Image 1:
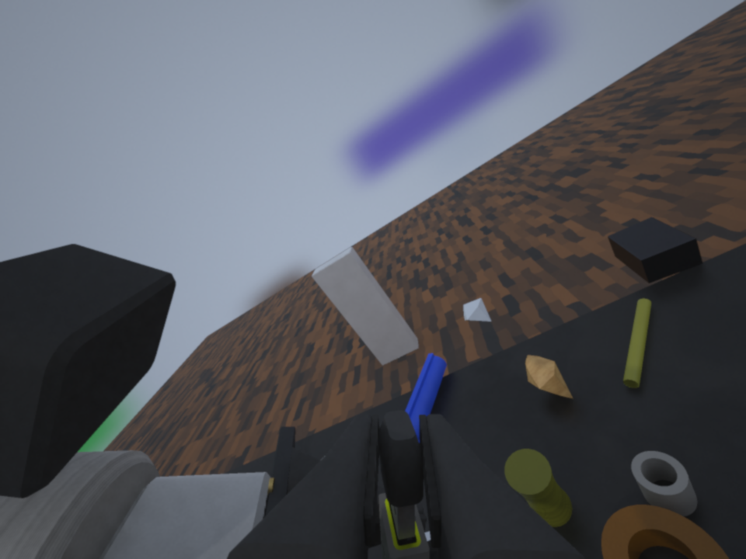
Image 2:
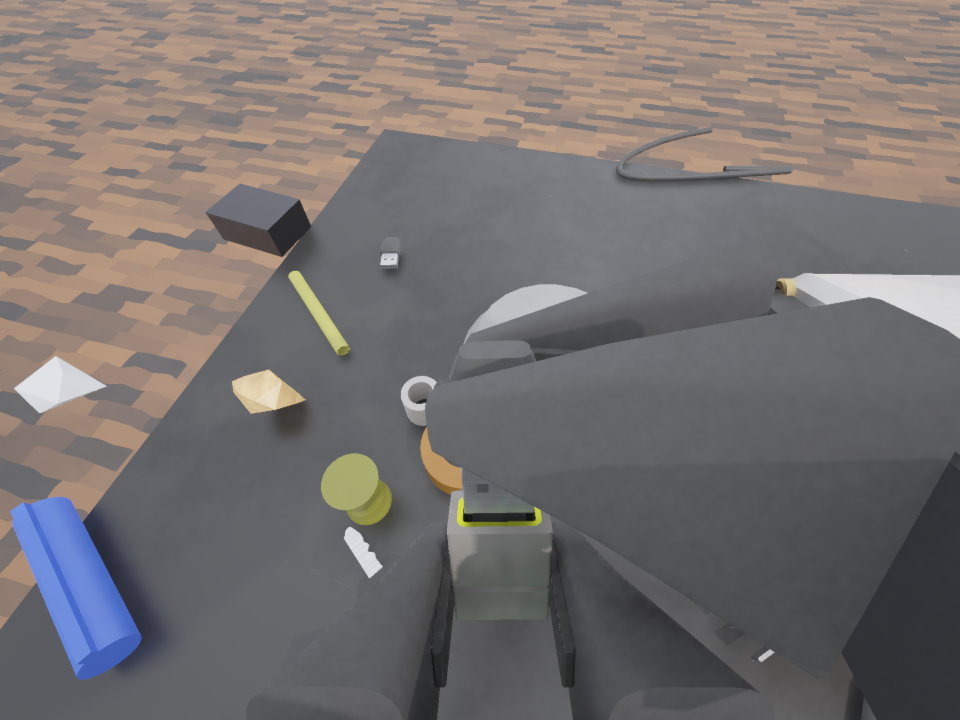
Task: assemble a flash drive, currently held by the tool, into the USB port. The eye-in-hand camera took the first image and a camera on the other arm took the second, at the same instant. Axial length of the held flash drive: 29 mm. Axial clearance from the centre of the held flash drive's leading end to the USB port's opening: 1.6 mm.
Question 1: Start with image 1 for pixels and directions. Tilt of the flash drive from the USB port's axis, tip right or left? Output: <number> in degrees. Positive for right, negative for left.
0
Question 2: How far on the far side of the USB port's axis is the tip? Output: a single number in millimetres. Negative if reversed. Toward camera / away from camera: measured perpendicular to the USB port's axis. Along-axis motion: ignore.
-0.1
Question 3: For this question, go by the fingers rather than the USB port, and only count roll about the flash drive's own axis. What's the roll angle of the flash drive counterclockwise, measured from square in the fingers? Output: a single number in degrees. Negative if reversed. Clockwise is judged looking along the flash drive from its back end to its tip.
12
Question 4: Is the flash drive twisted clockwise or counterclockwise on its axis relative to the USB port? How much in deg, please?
0 degrees
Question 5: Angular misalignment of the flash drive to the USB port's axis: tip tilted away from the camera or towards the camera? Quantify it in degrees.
0 degrees
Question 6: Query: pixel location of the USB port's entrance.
(401,520)
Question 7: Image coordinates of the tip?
(401,515)
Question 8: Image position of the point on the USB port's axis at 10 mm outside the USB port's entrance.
(401,491)
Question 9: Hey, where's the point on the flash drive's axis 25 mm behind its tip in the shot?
(399,439)
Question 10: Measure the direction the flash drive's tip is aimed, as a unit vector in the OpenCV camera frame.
[0.04, 0.96, 0.26]
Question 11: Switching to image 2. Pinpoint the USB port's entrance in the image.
(498,510)
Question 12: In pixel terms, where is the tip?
(499,504)
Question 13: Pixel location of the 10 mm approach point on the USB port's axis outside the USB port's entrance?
(497,465)
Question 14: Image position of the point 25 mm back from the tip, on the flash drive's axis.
(495,376)
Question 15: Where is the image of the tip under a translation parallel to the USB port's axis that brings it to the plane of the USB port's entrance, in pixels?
(499,511)
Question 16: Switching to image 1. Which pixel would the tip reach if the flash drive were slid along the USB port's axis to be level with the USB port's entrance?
(401,520)
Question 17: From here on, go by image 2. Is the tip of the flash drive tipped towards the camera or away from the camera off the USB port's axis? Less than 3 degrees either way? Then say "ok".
ok
